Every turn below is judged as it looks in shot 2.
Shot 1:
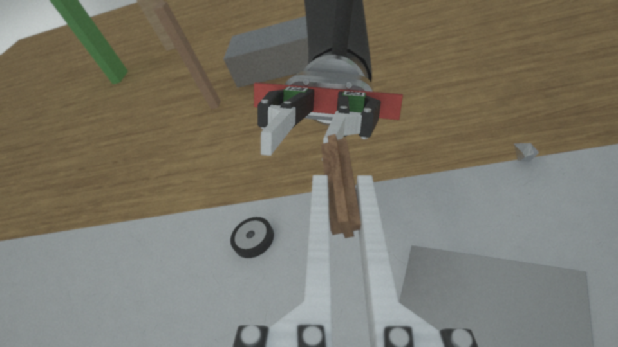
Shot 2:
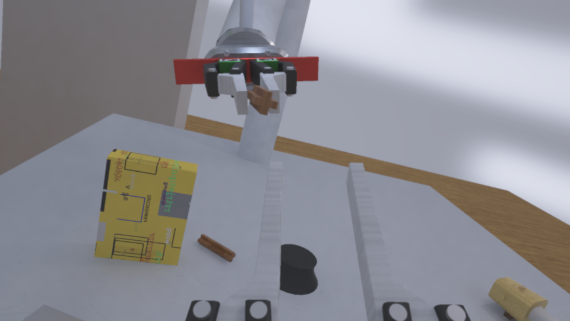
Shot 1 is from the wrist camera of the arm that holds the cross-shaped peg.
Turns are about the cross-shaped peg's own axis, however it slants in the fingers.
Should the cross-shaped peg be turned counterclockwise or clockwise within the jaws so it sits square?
counterclockwise

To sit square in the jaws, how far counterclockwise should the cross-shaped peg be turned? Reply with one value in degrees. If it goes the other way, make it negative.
16

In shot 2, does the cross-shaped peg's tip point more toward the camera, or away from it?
toward
